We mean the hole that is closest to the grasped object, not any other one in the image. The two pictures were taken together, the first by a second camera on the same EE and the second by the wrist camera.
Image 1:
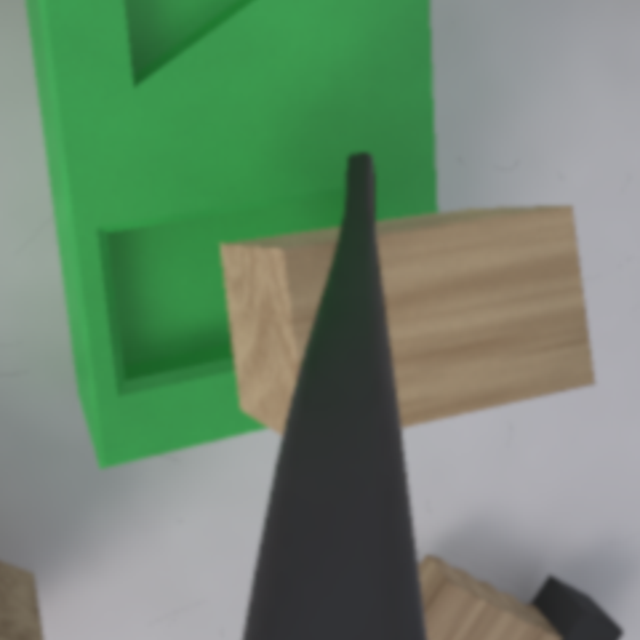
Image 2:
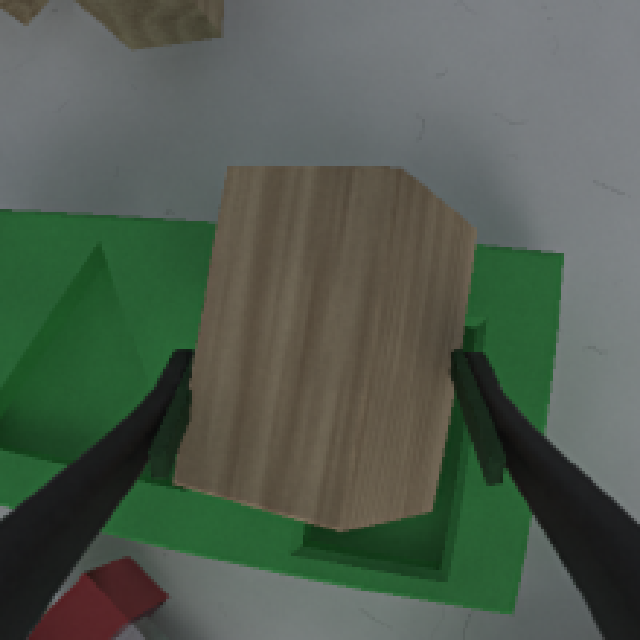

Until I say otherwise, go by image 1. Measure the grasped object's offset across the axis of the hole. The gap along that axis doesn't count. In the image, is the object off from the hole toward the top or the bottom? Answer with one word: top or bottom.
top
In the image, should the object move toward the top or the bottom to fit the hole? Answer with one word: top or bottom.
bottom
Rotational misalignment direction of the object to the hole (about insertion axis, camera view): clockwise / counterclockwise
clockwise
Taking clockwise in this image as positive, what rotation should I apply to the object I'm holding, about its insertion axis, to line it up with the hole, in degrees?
-2°
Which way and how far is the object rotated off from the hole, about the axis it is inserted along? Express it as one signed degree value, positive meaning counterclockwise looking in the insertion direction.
-2°
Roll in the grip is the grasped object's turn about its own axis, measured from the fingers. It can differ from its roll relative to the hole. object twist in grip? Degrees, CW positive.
+10°
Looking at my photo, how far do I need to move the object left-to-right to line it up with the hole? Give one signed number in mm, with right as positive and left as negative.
-16.3 mm
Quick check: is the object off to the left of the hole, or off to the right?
It's off to the right.
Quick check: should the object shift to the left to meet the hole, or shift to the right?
It should shift to the left.
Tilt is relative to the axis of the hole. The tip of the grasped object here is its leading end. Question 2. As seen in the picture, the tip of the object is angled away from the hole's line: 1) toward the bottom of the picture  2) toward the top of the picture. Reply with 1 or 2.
1
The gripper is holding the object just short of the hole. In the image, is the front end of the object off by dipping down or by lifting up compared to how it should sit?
down
